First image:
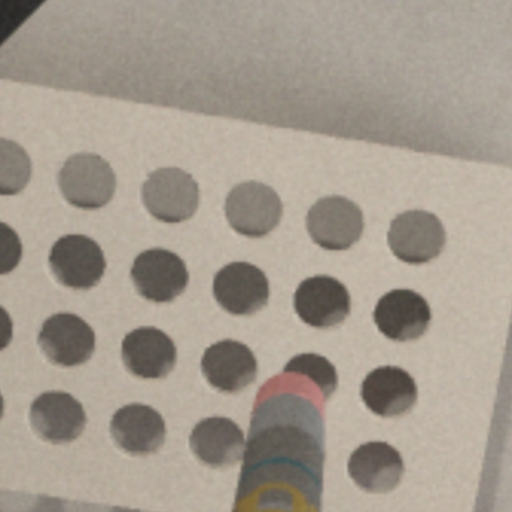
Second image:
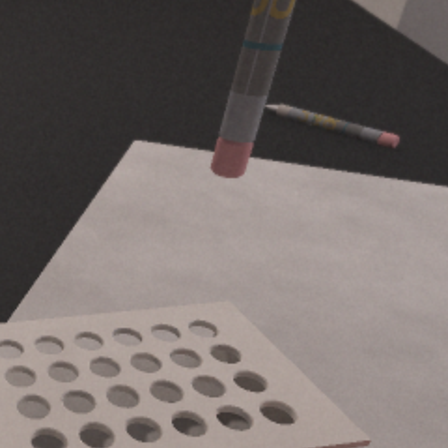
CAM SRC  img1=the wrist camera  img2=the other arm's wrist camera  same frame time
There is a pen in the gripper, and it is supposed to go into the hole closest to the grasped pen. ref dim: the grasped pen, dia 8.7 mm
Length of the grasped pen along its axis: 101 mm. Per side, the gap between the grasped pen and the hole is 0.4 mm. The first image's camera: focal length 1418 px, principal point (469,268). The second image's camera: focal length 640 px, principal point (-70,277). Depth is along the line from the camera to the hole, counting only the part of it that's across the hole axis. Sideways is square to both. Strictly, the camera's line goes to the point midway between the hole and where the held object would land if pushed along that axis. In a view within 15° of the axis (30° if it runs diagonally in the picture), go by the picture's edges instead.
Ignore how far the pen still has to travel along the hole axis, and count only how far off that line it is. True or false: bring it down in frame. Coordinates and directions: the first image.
True

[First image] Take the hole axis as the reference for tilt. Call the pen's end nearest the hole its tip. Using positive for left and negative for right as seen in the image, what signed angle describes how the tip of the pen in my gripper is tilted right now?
3°

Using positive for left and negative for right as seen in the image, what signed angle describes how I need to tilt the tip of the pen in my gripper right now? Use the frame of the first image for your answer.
-3°

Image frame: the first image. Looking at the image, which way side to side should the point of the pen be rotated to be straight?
Right
